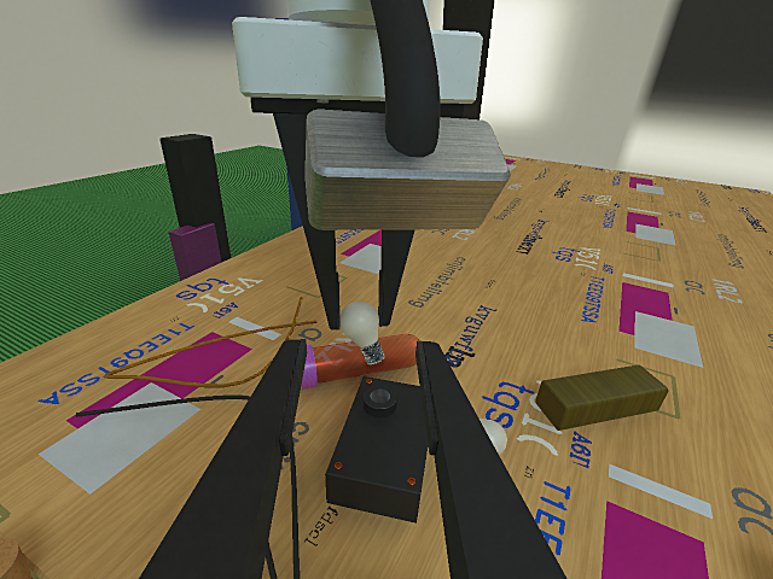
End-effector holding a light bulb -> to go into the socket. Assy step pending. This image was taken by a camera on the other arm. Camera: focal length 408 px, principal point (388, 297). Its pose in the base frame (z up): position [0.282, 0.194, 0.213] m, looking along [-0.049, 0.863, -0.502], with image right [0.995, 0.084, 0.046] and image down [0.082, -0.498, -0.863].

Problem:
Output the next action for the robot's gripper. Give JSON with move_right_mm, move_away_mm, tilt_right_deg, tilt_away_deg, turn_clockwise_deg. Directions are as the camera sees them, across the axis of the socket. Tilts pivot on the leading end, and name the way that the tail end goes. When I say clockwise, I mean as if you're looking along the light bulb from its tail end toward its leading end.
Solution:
{"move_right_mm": 3.5, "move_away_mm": -1.4, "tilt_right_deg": 24, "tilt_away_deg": -16, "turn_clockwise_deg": 0}

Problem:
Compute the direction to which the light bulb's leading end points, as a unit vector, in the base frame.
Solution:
[0.43, -0.22, -0.88]

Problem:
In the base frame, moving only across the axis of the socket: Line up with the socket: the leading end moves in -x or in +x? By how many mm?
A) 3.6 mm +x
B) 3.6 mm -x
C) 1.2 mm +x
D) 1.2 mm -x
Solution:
A

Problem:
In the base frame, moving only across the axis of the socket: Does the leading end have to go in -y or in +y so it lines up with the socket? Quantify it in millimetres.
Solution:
-y, 1.2 mm

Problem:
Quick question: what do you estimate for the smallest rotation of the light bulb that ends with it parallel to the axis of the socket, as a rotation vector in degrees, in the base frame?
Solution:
[13, 25, 0]

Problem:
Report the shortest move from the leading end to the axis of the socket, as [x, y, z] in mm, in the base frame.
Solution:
[3.6, -1.2, 0.0]
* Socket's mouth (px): (380, 396)
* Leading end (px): (376, 360)
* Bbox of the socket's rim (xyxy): [370, 389, 390, 403]
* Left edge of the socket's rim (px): (370, 395)
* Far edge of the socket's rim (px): (380, 389)
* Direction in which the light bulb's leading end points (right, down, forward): [0.37, 0.90, 0.23]
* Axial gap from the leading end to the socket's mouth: 27.2 mm
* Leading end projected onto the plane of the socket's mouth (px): (374, 394)
